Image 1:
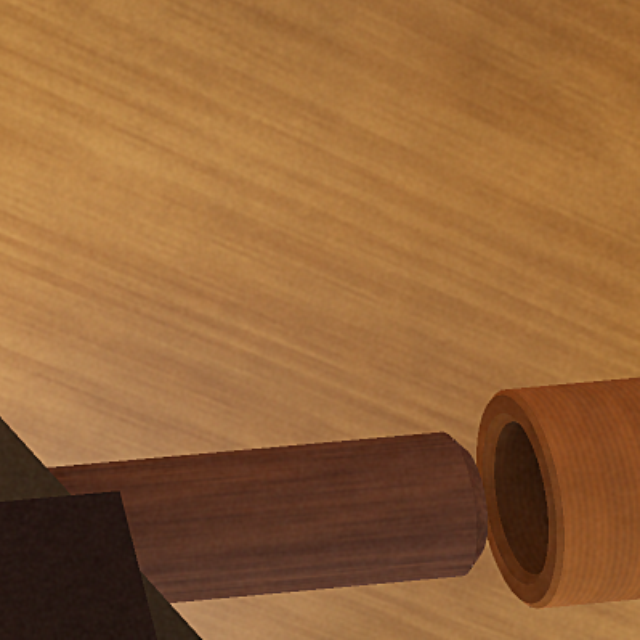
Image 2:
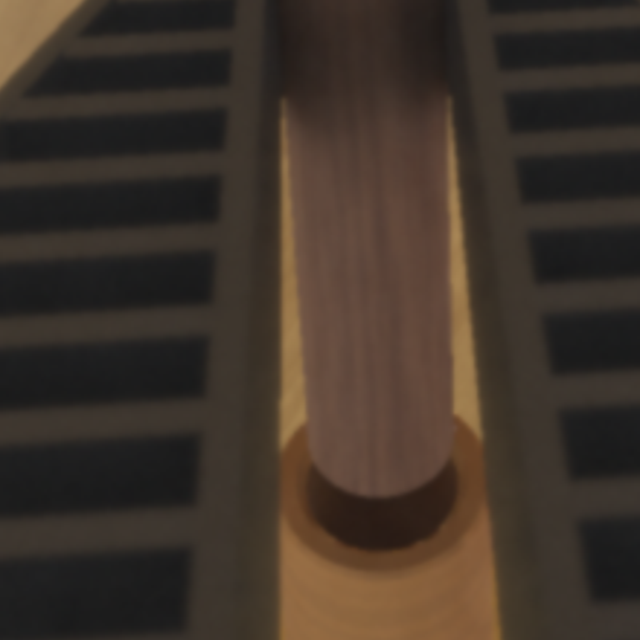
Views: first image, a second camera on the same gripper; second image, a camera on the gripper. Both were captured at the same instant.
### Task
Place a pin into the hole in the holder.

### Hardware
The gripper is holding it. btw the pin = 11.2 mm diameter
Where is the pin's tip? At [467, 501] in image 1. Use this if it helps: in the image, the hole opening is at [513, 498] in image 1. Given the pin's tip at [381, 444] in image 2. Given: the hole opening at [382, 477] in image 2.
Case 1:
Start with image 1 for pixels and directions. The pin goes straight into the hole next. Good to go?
Yes. It's lined up and straight, so push it straight in.
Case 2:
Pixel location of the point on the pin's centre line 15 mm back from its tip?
[277, 519]
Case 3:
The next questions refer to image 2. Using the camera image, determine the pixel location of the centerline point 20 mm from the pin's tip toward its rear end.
[372, 252]
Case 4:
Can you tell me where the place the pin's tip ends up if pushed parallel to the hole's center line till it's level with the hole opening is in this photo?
[383, 477]
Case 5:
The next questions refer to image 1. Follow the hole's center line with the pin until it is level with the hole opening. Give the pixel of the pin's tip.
[514, 497]
